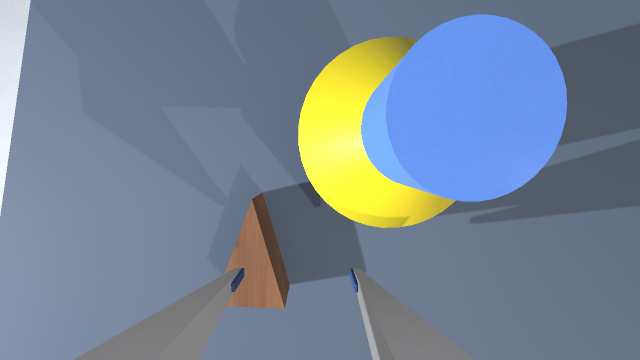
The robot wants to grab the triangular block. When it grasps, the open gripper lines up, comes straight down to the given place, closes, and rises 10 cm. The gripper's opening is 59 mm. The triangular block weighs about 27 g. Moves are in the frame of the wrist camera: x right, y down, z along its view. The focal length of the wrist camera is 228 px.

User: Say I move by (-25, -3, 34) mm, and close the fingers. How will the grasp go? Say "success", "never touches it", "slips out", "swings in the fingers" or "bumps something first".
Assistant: success

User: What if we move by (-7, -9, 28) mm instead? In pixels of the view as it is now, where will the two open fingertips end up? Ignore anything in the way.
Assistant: (248, 242) and (334, 242)

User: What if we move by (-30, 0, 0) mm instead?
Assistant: (190, 271) and (296, 272)

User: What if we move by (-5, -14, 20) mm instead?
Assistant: (246, 237) and (337, 237)

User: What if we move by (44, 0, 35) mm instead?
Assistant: (322, 251) and (404, 252)
